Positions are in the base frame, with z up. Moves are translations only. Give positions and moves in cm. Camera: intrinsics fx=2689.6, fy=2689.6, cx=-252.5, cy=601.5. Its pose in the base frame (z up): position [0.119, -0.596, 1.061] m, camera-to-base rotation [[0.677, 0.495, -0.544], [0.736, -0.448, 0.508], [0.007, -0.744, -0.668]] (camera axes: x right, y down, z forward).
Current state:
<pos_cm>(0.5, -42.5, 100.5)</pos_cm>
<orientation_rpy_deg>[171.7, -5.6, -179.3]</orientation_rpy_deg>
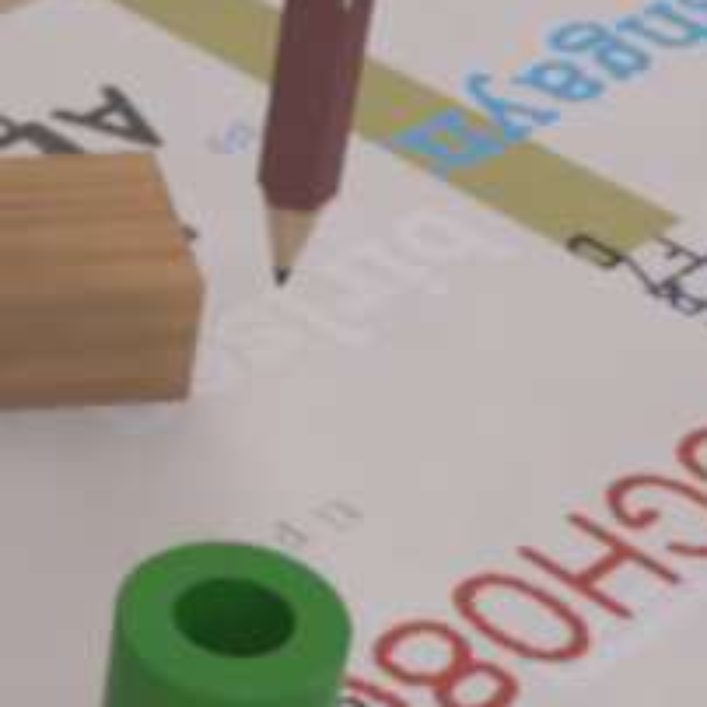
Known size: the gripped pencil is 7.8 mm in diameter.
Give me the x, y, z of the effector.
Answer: (0.5, -42.5, 100.5)

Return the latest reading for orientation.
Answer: [171.7, -5.6, -179.3]

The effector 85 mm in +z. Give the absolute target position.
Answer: (0.5, -42.5, 109.0)
